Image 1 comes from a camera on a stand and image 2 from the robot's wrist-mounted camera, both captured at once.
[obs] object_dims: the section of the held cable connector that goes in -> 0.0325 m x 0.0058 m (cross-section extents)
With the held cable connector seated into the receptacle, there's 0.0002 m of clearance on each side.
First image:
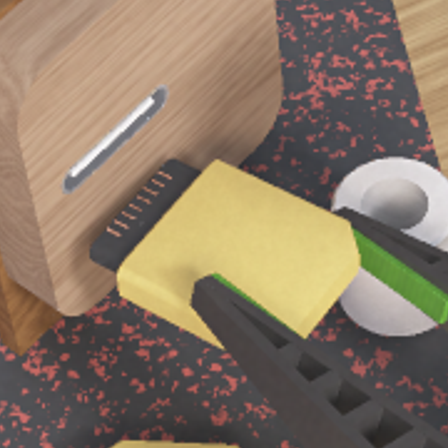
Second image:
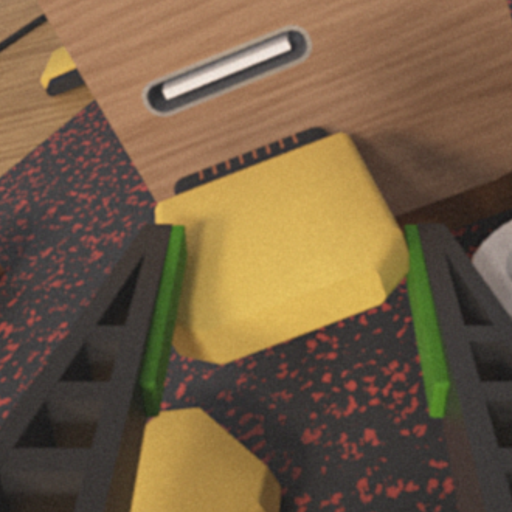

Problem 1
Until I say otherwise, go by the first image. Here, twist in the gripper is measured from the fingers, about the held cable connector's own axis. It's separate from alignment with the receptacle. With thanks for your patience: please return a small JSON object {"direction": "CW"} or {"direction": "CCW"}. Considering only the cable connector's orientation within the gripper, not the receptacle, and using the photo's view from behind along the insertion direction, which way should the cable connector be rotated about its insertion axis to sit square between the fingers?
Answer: {"direction": "CW"}

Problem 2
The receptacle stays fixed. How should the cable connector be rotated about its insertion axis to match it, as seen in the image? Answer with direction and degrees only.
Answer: counterclockwise 3.5 degrees

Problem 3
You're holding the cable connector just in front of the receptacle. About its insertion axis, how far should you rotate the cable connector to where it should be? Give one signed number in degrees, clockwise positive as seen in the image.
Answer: -3.5°

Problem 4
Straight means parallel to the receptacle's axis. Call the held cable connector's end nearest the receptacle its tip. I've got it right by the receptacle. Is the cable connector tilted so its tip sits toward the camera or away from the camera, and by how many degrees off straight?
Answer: Tip toward the camera, 2.9°

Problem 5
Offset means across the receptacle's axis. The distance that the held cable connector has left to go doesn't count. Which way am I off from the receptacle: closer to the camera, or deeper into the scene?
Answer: Deeper into the scene.

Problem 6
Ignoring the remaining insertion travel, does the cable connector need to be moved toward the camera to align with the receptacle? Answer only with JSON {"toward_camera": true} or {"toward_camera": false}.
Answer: {"toward_camera": true}

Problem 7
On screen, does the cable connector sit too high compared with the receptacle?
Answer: No

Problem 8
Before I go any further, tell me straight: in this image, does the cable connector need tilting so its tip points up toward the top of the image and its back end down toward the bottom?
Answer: Yes

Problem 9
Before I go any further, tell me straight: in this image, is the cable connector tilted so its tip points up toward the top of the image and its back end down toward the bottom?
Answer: No

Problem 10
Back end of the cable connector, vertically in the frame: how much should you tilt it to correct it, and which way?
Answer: 5.7°, down
